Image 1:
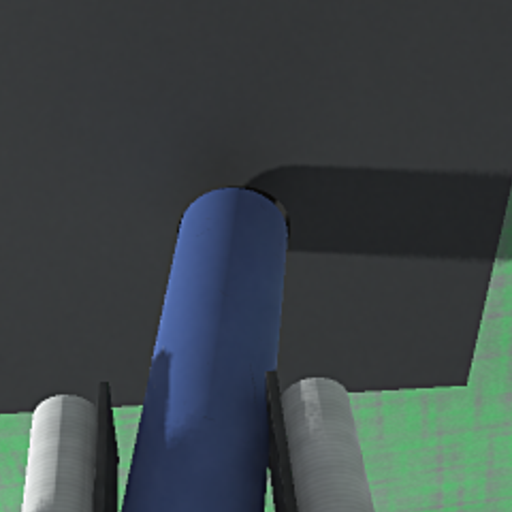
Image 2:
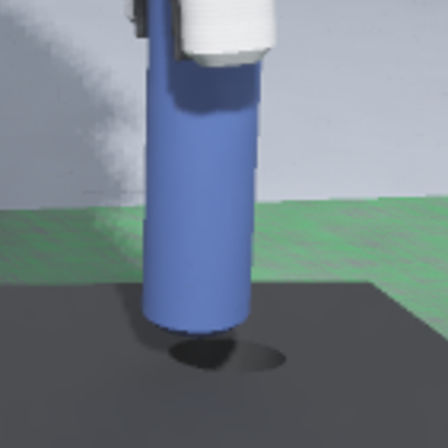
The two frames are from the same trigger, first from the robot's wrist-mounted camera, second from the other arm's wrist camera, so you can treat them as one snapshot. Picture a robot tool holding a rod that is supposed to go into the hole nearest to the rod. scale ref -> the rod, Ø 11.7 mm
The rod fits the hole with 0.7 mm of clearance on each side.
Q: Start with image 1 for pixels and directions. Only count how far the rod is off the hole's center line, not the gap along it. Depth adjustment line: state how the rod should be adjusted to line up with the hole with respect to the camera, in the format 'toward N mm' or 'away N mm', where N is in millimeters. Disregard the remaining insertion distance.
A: away 4 mm
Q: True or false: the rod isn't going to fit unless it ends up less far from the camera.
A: False
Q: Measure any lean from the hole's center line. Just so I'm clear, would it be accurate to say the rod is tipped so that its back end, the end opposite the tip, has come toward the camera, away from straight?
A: Yes
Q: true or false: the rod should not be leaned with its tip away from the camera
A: true
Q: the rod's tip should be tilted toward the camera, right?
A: yes
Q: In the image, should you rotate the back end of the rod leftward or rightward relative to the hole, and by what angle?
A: Rightward, 8°
